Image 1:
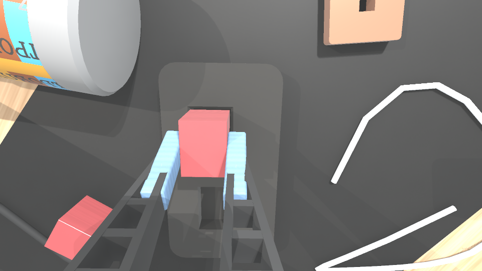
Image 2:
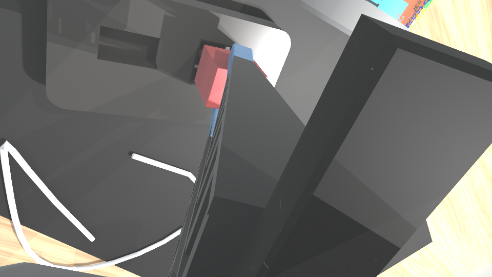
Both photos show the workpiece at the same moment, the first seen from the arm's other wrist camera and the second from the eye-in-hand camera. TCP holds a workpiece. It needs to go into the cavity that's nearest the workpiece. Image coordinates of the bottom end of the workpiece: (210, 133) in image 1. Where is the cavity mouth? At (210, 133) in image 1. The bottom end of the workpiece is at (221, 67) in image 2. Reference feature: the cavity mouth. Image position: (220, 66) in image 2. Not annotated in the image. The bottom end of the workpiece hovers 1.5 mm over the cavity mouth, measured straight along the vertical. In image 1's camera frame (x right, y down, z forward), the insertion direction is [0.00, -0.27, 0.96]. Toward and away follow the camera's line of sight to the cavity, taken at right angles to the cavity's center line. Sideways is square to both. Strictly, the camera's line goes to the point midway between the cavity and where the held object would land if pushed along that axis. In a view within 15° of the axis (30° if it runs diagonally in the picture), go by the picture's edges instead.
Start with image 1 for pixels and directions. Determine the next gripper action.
It's lined up and straight, so push it straight in.
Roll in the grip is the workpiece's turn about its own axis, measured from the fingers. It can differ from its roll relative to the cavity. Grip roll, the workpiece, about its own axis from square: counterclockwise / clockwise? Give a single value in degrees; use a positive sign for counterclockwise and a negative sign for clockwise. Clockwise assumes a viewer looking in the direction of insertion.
0.0
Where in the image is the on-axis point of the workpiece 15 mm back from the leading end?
(206, 142)
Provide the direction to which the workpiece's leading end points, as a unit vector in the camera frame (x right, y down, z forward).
[0.00, -0.27, 0.96]
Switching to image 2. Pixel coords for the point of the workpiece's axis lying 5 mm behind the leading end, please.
(224, 71)
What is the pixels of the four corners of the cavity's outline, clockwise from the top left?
(201, 41), (248, 52), (236, 87), (191, 80)
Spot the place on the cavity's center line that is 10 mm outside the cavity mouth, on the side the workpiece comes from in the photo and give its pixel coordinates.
(225, 75)
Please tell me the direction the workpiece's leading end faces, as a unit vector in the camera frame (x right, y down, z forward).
[-0.32, -0.59, 0.75]
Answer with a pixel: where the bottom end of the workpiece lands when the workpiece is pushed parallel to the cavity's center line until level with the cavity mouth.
(221, 66)
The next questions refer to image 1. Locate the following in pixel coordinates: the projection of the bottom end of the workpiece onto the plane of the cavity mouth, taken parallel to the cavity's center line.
(210, 132)
